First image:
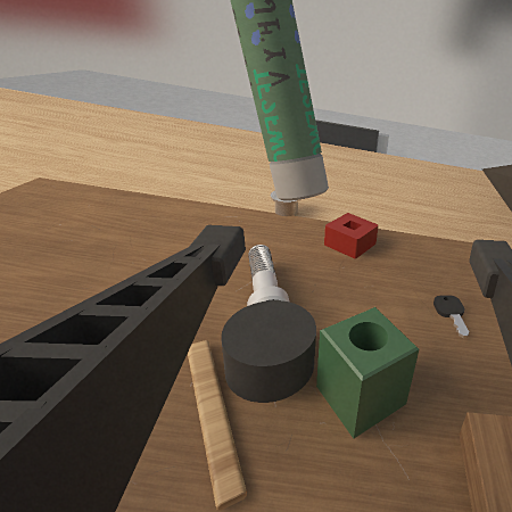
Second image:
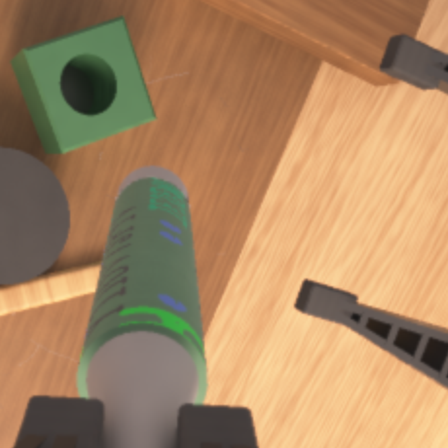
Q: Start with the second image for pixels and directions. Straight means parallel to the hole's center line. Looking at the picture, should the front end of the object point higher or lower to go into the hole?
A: lower
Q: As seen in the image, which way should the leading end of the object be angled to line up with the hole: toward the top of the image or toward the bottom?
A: bottom
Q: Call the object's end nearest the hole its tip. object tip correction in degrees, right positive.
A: -16
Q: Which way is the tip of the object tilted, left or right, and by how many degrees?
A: Right, 16 degrees
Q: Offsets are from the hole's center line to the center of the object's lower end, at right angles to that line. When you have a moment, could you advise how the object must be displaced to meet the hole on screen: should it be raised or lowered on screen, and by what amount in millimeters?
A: Raised, 33 mm
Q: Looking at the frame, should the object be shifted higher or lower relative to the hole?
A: Higher
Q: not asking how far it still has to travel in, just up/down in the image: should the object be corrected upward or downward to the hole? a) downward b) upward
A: b
